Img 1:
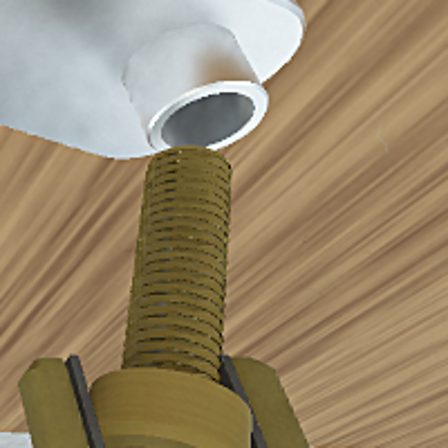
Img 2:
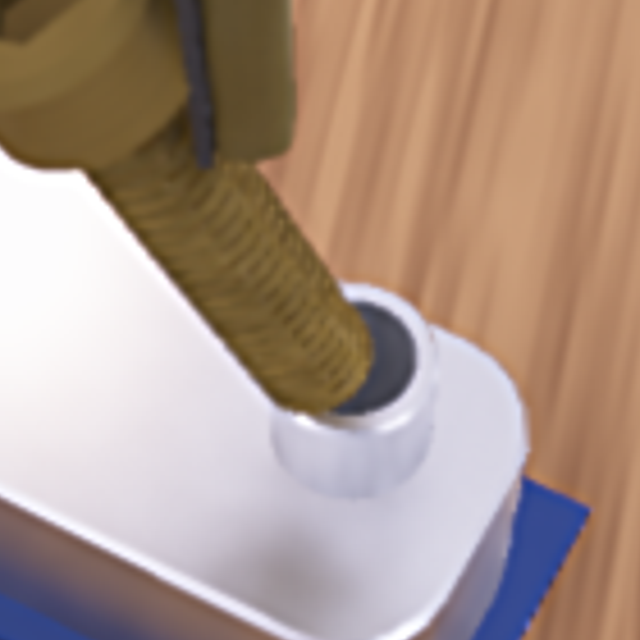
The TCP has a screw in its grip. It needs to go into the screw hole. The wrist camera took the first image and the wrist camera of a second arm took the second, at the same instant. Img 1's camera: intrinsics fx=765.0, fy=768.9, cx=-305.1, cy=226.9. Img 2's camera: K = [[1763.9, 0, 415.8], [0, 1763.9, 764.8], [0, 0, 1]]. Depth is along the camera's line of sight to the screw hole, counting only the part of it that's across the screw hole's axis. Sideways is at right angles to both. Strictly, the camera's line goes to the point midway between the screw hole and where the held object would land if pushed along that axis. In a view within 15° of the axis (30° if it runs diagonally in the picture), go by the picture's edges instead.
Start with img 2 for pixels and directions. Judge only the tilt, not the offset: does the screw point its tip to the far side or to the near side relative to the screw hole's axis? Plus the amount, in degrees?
near side, 1°
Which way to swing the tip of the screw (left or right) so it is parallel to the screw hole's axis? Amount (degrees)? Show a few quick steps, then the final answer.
Tip at (317, 363)
30 mm back along its center line: (172, 173)
If it were straight, that would be at (311, 160)
The difference has a component of 140.2 px left
At about 12.66 px/mm, that's 140.2 / 12.66 = 11.1 mm
Its back end leans asin(11.1 / 30) = 22° that way, so its tip points right
=> left, 22°
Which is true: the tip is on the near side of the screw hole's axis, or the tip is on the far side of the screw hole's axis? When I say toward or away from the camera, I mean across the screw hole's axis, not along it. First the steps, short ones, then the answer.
Img 2: tip at (317, 363), screw hole at (351, 356)
Img 1: tip at (188, 168), screw hole at (206, 122)
Let g be the gap along the axis, d the offset away from img 2's camera, and s the offset to the right in img 2
s ≈ -3.3 mm
In img 2 it looks -0.6 mm out along the axis: 0.52 g + 0.85 d + 0.01 s = -0.6
In img 1 it looks 5.9 mm out along the axis: 0.81 g - 0.49 d + 0.32 s = 5.9
Solving: g = 6.0 mm, d = -4.3 mm
=> near side
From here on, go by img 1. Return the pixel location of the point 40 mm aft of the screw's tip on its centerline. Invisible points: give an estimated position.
(168, 385)
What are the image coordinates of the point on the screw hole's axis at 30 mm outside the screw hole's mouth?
(285, 280)
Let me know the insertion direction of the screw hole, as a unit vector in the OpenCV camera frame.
[0.02, -0.81, 0.58]
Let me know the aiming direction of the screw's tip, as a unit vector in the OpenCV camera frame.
[0.39, -0.77, 0.50]
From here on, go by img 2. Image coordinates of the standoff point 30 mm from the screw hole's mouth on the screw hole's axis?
(351, 162)
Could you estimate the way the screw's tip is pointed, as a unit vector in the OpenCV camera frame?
[0.34, 0.30, 0.89]
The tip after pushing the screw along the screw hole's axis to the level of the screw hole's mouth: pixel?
(318, 395)
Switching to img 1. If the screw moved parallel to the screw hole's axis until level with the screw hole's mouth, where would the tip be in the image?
(176, 141)
